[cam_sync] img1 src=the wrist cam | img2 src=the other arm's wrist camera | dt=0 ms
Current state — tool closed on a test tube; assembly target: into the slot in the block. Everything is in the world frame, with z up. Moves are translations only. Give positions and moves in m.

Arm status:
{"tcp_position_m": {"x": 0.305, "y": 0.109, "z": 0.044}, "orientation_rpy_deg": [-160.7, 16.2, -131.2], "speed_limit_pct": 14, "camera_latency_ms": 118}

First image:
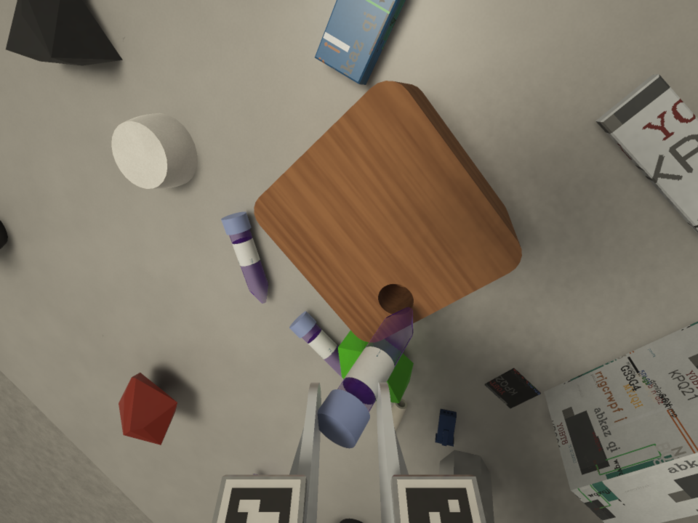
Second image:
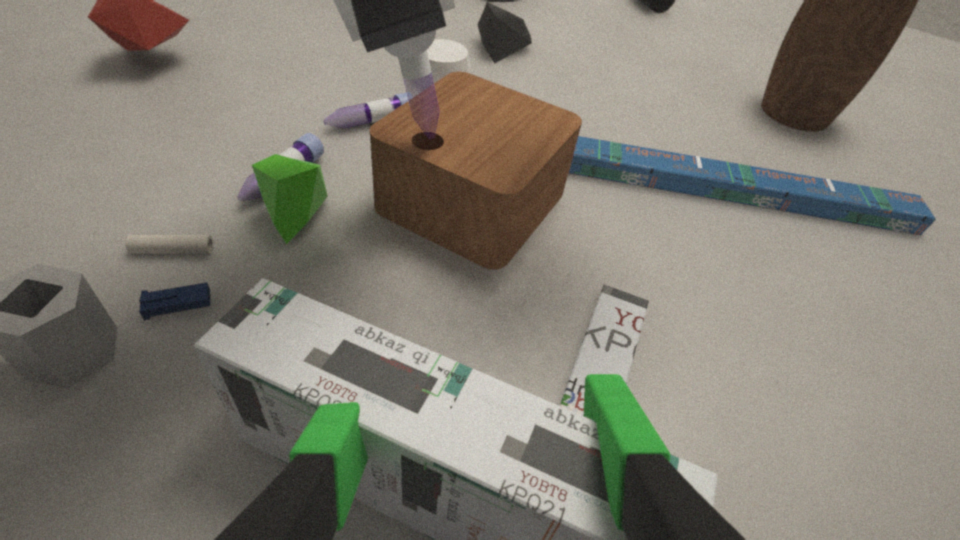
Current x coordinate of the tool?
0.305 m

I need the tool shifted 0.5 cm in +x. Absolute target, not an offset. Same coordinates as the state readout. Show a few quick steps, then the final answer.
Now at {"x": 0.305, "y": 0.109, "z": 0.044}
Move by {"x": 0.005, "y": 0.000, "z": 0.000}
x: 0.305 + 0.005 = 0.310
y: 0.109 + 0.000 = 0.109
z: 0.044 + 0.000 = 0.044
Answer: {"x": 0.310, "y": 0.109, "z": 0.044}
